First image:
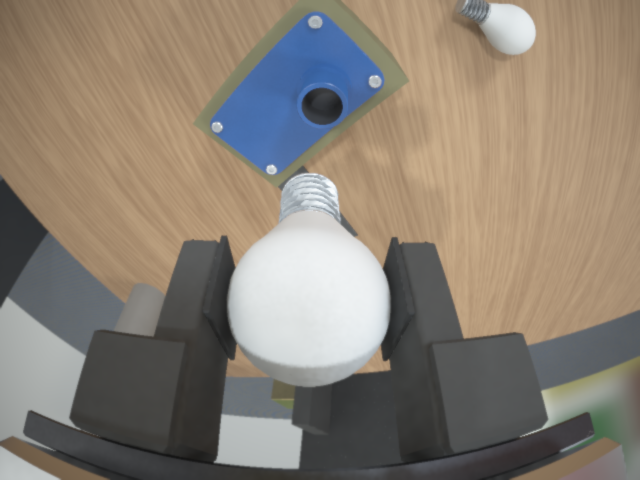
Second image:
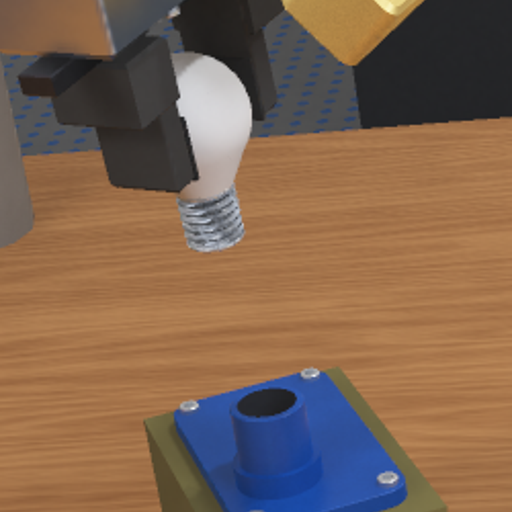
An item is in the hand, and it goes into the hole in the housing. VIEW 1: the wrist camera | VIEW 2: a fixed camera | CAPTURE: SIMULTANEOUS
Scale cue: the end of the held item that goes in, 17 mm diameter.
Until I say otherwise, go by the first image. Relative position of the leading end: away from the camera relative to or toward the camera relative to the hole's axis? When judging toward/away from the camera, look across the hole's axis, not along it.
Away
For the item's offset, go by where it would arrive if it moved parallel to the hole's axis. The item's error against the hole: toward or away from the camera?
Away
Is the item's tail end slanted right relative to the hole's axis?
Yes
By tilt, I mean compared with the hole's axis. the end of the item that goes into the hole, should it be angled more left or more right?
right
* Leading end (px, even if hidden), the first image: (309, 194)
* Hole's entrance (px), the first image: (322, 106)
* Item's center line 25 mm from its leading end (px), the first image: (309, 259)
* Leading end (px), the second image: (216, 238)
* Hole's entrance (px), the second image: (266, 402)
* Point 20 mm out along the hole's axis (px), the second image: (255, 340)
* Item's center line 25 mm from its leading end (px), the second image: (197, 159)
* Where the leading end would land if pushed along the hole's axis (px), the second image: (245, 399)
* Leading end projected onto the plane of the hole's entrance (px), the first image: (321, 122)
